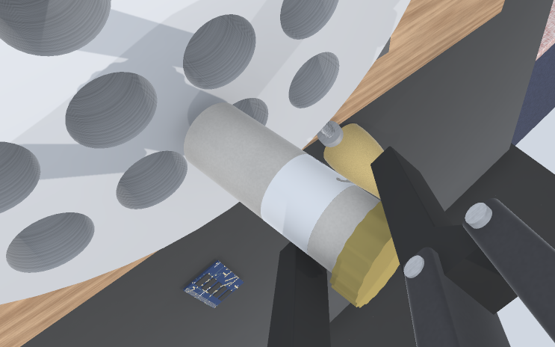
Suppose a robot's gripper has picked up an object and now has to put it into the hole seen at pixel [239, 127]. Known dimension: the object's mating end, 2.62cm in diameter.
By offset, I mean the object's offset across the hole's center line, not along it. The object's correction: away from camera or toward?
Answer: Away from the camera.
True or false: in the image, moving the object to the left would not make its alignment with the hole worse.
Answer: False
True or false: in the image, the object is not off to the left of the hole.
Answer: False
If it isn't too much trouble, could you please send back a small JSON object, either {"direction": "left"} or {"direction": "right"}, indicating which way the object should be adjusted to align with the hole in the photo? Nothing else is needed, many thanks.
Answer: {"direction": "right"}
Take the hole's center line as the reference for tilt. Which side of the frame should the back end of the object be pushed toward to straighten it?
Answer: Left
